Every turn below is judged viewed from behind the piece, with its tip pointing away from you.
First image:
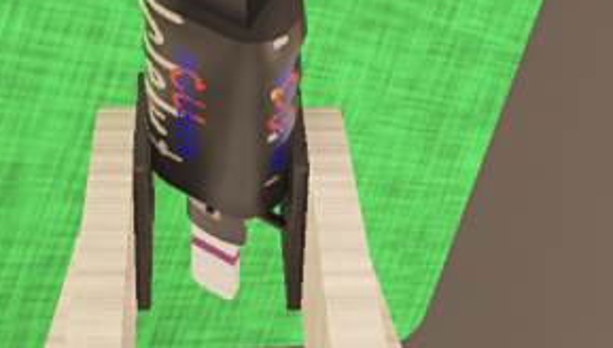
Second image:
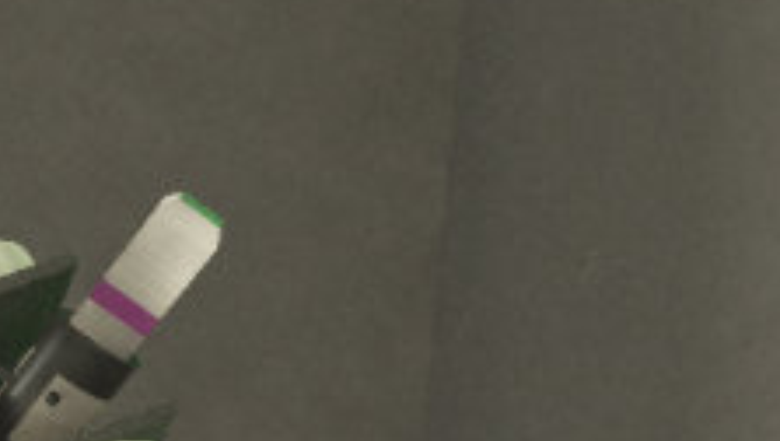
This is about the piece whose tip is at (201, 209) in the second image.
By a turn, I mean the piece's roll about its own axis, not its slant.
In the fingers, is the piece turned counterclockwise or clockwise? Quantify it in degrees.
clockwise, 30.2°
